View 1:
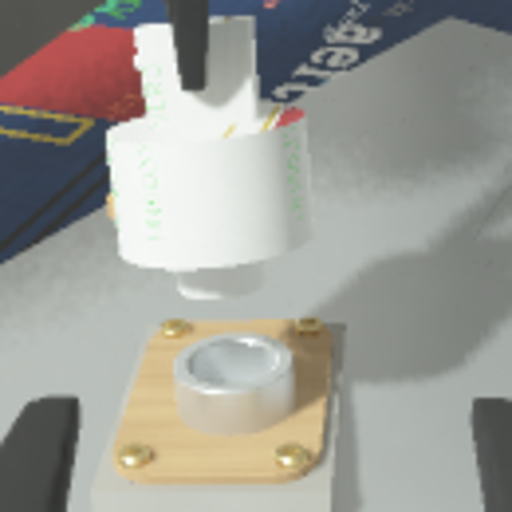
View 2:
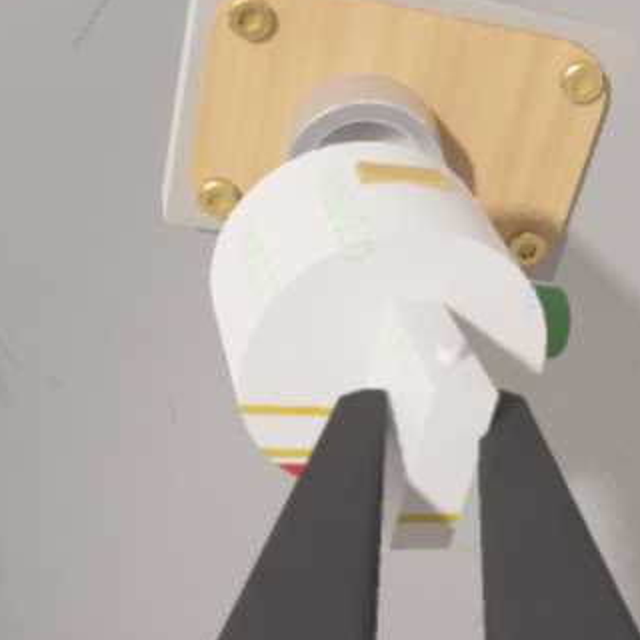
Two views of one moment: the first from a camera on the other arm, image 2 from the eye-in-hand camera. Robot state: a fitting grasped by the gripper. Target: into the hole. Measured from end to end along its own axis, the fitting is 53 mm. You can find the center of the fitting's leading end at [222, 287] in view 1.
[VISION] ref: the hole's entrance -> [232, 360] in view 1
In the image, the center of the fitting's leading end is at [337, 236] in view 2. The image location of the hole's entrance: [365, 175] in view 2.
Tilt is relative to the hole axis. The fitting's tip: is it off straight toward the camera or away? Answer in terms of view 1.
Toward, by 10°.
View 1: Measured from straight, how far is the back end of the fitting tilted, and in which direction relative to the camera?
10°, away from the camera
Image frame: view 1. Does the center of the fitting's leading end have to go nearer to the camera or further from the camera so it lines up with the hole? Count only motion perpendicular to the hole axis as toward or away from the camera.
further
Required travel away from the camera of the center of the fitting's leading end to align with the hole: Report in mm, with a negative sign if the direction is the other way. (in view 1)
5.2
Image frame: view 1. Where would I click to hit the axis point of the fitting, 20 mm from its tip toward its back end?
[212, 189]
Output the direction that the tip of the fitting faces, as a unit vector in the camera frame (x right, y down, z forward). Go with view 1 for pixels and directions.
[0.09, 0.95, 0.31]
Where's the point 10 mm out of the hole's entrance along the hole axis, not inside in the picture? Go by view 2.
[369, 207]
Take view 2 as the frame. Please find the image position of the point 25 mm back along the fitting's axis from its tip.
[380, 332]
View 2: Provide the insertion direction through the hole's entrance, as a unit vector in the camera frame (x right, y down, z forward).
[-0.10, -0.56, 0.82]
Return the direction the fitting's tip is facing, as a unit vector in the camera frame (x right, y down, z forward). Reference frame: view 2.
[-0.28, -0.54, 0.80]
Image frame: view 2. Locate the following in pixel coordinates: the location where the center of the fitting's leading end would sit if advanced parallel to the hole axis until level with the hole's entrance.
[332, 170]
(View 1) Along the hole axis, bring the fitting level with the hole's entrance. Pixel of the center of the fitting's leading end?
[230, 373]
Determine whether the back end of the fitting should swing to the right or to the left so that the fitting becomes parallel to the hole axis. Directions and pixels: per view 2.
left
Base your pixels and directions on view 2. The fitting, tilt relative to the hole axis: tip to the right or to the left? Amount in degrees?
10° left
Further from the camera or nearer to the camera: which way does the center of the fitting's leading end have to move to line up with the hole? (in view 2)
further
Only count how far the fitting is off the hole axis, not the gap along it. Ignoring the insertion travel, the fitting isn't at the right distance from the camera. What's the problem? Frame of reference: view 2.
It's too close to the camera.
